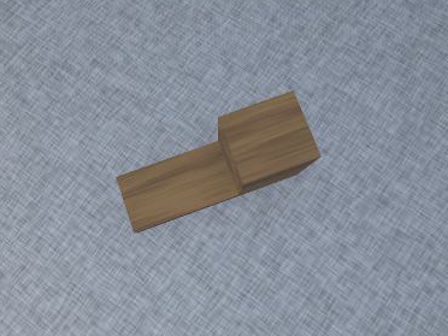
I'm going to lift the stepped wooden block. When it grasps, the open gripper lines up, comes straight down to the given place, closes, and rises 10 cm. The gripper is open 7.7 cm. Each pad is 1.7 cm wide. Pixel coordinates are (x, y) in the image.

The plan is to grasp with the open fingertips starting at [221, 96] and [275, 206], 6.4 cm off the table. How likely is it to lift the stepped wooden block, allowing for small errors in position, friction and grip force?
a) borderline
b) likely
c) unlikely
a
